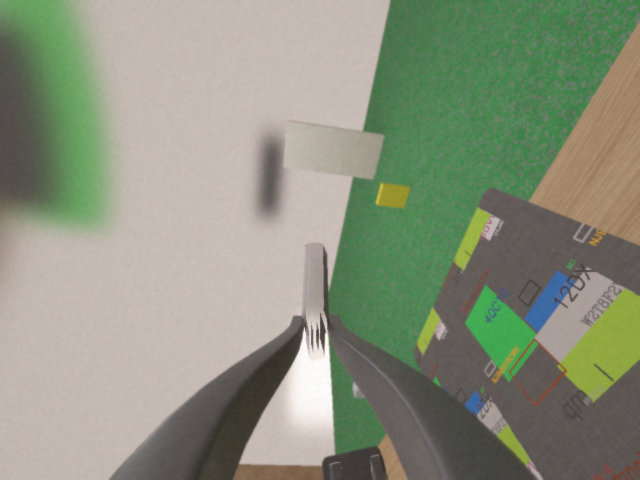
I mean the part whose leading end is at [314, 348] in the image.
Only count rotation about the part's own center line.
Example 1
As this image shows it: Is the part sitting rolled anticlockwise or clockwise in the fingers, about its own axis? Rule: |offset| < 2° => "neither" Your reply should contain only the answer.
Anticlockwise

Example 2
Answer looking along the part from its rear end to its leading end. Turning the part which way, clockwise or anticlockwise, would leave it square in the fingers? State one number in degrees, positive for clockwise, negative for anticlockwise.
11

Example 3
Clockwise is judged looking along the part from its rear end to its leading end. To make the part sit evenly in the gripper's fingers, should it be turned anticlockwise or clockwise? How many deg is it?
Clockwise, 11°
